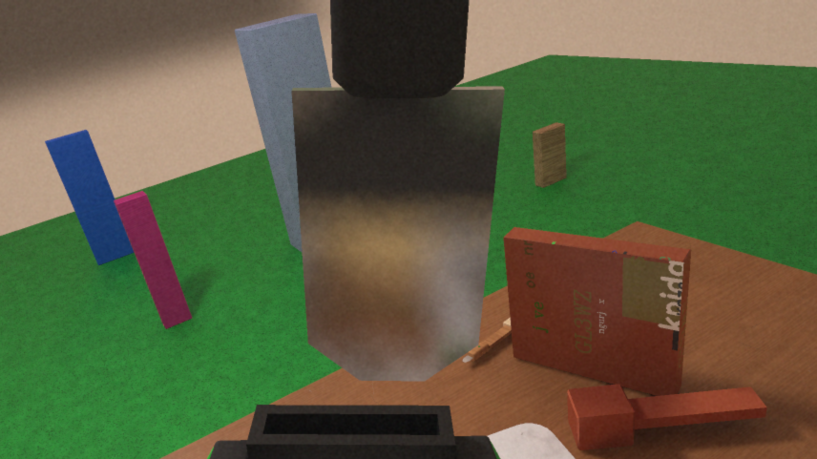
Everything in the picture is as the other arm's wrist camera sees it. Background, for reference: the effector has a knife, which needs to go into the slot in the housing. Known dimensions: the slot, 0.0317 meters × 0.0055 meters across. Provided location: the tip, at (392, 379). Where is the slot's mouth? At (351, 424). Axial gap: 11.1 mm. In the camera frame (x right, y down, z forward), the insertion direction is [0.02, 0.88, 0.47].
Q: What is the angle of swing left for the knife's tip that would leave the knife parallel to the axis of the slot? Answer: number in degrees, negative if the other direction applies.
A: 0
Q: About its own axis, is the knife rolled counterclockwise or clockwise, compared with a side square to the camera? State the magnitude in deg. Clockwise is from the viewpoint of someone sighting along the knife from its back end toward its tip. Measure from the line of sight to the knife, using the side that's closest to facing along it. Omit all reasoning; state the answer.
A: Counterclockwise, 1 degree
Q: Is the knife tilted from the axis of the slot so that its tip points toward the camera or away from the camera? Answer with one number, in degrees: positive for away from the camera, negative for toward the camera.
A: 1
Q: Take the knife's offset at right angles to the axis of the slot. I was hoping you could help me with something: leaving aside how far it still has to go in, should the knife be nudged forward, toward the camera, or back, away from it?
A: back
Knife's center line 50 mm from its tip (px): (397, 80)
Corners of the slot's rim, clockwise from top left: (267, 413), (437, 414), (439, 435), (262, 434)
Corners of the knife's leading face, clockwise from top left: (359, 377), (424, 378), (424, 381), (359, 380)
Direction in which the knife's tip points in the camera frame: [0.01, 0.87, 0.49]
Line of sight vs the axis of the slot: 48 degrees
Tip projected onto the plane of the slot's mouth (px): (391, 428)
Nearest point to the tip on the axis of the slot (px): (349, 374)
